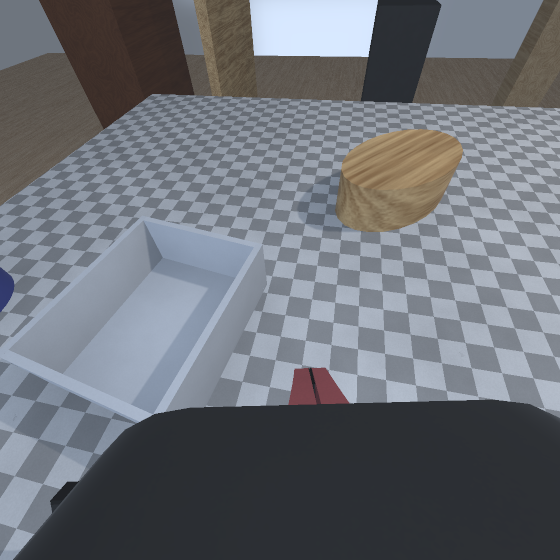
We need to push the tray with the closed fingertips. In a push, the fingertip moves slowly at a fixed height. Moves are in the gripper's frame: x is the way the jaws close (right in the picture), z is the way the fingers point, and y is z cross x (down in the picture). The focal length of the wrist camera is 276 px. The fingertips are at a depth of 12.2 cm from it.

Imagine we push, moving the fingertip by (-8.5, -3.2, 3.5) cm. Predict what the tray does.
It slides along with almost no turn.

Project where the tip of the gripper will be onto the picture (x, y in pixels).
(149, 297)

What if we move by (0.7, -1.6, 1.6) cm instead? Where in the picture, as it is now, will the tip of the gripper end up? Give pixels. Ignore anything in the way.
(320, 331)

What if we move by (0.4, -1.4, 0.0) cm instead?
(319, 347)

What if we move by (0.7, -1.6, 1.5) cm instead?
(320, 331)

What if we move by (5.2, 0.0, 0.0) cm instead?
(428, 375)

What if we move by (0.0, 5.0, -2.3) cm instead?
(318, 531)

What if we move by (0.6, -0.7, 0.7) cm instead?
(322, 356)
